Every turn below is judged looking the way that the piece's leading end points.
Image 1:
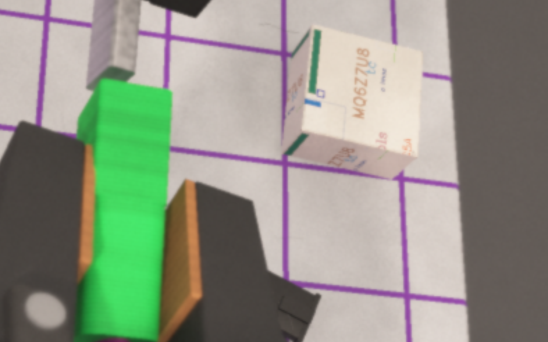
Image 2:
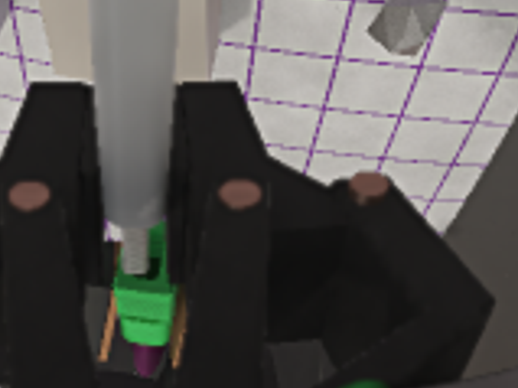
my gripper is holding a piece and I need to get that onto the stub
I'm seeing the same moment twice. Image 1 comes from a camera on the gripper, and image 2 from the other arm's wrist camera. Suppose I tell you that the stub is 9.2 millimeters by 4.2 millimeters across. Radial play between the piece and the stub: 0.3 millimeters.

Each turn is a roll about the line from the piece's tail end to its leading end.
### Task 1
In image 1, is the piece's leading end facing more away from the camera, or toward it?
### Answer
away
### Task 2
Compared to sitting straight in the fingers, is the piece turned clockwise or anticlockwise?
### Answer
anticlockwise
